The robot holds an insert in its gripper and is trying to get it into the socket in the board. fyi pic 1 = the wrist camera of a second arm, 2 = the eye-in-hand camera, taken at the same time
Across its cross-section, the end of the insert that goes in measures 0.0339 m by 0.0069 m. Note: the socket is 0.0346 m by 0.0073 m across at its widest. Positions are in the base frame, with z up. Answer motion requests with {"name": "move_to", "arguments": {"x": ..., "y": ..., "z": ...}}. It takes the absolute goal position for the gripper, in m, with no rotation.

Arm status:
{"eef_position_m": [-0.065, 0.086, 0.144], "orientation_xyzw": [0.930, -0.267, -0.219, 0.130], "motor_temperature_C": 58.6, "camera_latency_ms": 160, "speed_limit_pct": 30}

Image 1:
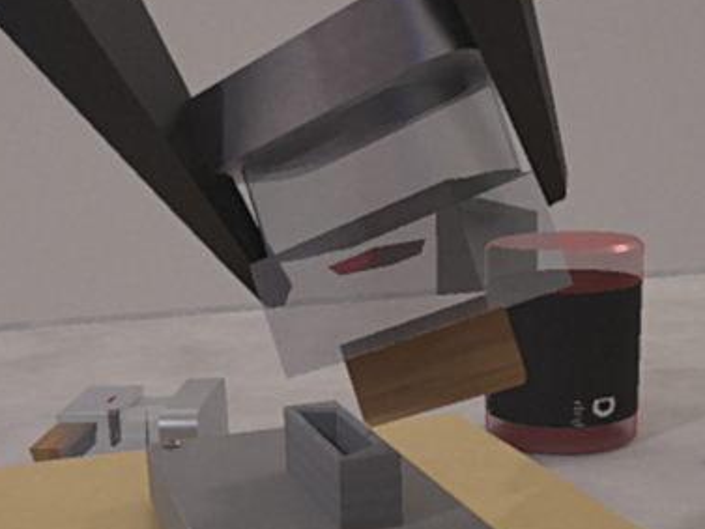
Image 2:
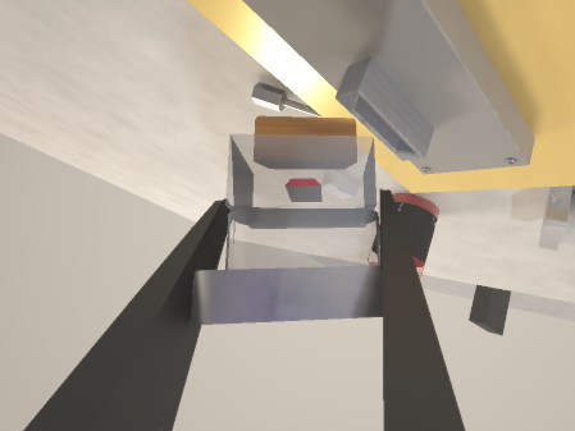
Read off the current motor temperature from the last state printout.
58.6 C

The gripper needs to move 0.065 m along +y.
{"name": "move_to", "arguments": {"x": -0.065, "y": 0.151, "z": 0.144}}

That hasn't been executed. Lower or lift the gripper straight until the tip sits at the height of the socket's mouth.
{"name": "move_to", "arguments": {"x": -0.065, "y": 0.086, "z": 0.136}}
